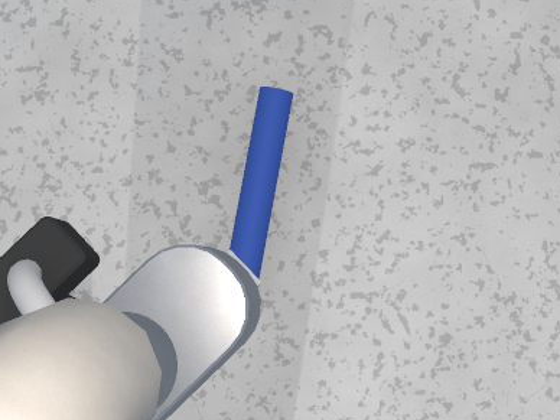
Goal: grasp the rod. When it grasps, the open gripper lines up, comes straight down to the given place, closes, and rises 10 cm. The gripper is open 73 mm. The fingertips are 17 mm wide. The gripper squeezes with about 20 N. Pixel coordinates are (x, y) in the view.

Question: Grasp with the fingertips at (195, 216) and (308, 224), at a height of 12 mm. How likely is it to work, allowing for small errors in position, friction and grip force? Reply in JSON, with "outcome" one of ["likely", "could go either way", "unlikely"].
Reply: {"outcome": "could go either way"}
